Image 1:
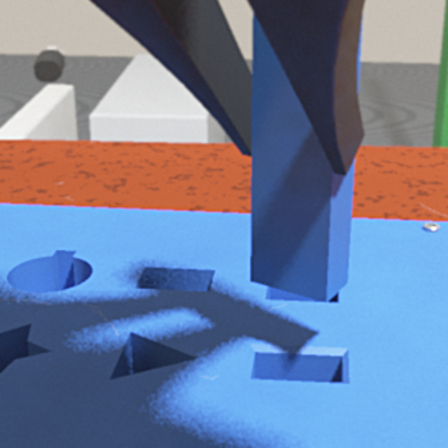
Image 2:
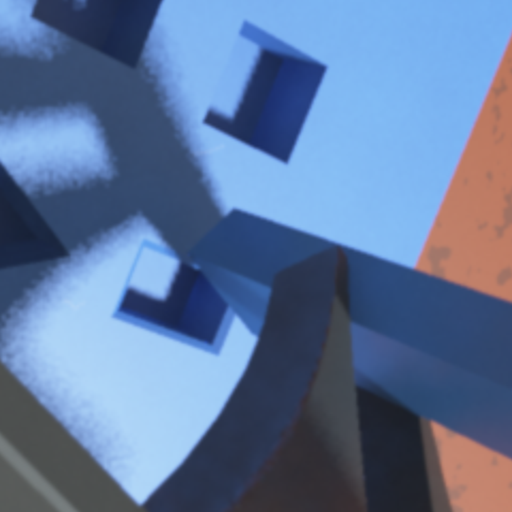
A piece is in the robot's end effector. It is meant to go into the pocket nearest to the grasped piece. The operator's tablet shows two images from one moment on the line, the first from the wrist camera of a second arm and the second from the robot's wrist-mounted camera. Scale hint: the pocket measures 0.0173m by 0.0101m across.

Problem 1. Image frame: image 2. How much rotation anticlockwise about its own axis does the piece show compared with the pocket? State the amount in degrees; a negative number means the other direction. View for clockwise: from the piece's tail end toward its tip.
-26.0

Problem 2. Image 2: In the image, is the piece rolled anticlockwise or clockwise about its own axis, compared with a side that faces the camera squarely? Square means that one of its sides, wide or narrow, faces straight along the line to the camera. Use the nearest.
Clockwise

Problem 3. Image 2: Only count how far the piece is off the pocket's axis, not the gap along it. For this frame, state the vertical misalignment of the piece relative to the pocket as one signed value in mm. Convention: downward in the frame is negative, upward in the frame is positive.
+7.2 mm

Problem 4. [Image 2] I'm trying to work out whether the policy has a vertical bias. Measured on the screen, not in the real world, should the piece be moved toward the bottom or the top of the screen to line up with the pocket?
Bottom

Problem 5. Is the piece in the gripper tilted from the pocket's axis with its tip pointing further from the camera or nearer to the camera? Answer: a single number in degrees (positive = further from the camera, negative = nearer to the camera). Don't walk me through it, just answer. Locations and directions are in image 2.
0.0
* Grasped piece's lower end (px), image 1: (299, 282)
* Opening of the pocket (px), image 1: (297, 363)
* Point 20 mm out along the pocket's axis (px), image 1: (301, 268)
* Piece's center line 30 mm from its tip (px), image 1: (303, 133)
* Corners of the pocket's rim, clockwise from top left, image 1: (255, 346), (342, 351), (343, 380), (250, 375)
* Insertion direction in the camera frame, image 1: [-0.03, 0.93, 0.37]
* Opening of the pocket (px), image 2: (182, 299)
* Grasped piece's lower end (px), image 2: (242, 271)
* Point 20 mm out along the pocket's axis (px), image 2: (248, 330)
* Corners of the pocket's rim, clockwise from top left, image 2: (147, 248), (241, 286), (215, 347), (120, 312)
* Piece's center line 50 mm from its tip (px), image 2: (461, 362)
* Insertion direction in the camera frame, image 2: [-0.55, -0.26, 0.79]
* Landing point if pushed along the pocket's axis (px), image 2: (198, 253)
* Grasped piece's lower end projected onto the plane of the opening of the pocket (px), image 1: (297, 343)
